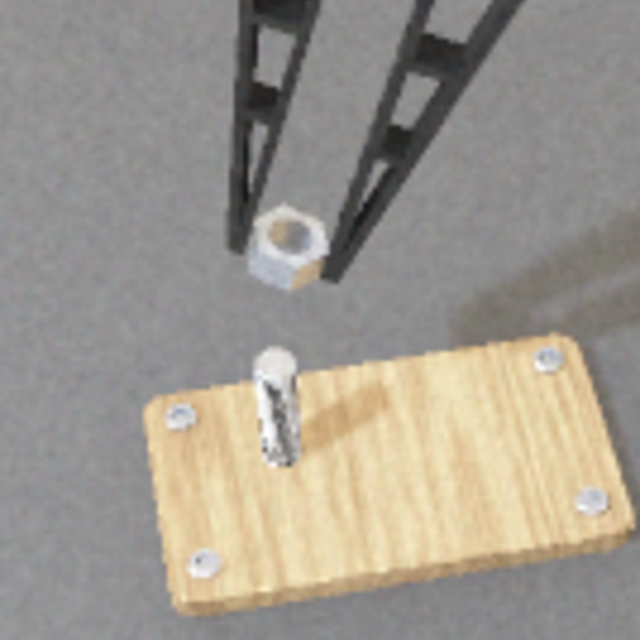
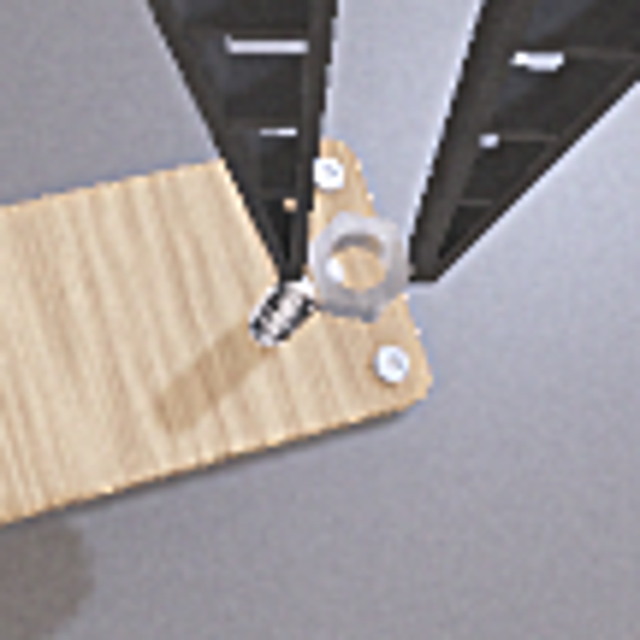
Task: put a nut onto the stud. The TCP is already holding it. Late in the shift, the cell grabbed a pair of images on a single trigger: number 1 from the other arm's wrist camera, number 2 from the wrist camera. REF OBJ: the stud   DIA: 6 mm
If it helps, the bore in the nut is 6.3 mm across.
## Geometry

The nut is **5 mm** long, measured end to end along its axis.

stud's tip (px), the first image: [275, 363]
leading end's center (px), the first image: [282, 261]
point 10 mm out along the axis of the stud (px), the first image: [271, 315]
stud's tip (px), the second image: [318, 274]
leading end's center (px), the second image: [355, 275]
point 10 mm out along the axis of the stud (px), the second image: [347, 246]
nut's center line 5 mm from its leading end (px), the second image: [358, 260]
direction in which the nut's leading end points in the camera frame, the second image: [-0.13, 0.15, 0.98]
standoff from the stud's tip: 1.52 cm
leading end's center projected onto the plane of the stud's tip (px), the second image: [311, 317]
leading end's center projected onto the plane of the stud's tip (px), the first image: [287, 335]
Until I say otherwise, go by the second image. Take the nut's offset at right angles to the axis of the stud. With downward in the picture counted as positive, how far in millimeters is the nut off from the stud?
+5.3 mm
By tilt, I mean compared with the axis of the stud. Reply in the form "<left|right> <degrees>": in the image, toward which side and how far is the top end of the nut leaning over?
left 15
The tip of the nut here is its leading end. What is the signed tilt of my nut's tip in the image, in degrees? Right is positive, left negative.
15°
